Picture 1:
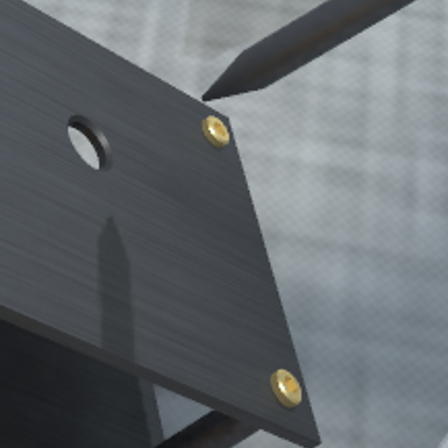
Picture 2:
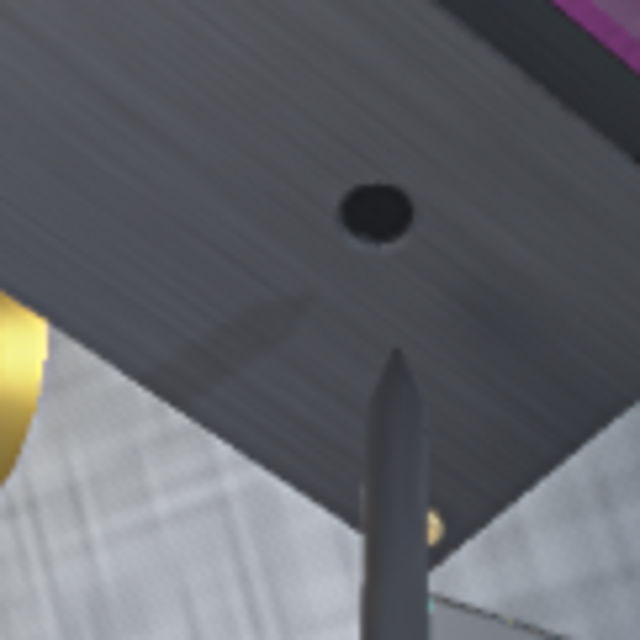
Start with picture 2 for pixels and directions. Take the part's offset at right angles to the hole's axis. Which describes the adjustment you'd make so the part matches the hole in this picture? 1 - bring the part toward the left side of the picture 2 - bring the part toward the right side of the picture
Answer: 1
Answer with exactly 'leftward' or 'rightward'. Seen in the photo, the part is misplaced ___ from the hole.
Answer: rightward
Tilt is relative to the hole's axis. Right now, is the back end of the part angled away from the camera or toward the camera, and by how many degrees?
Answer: Away from the camera, 5 degrees
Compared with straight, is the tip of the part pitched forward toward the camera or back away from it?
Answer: The tip is pitched forward toward the camera.
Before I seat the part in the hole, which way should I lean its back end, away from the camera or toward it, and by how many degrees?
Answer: Toward the camera, by 5 degrees.
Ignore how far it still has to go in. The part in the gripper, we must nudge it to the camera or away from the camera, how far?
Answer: To the camera, 4 mm.
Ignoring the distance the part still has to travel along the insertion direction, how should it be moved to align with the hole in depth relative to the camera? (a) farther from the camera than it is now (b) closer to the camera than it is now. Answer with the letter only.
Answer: b
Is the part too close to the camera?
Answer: No.
